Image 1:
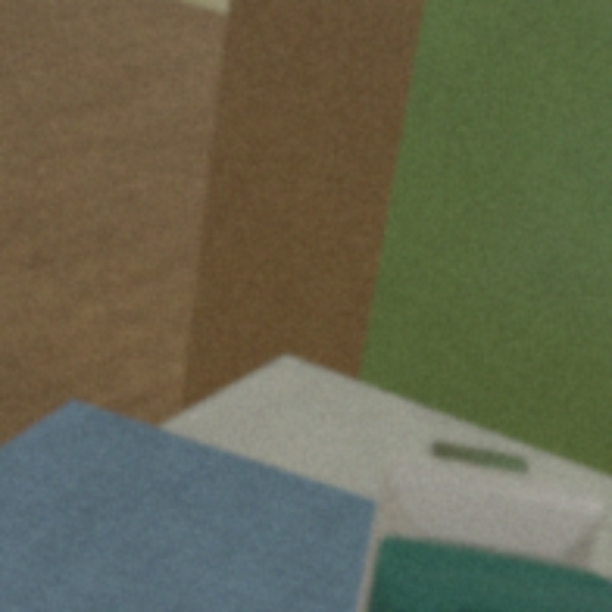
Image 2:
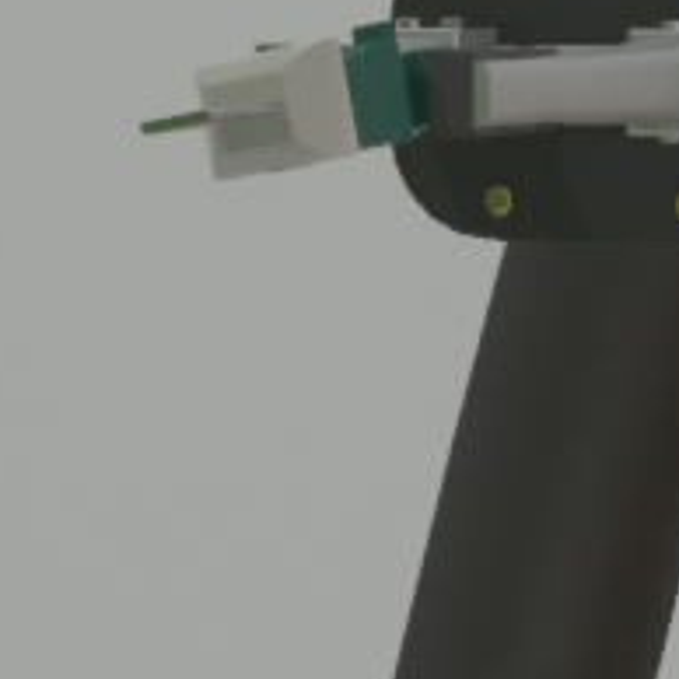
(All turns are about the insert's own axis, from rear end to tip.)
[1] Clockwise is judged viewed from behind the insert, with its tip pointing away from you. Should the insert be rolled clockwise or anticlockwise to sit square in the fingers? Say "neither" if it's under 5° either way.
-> Anticlockwise
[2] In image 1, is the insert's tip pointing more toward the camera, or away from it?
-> Away
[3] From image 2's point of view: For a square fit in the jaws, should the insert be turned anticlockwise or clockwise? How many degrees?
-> Clockwise, 11°
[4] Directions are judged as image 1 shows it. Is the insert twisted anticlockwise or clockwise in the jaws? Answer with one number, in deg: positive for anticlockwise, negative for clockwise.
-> -11
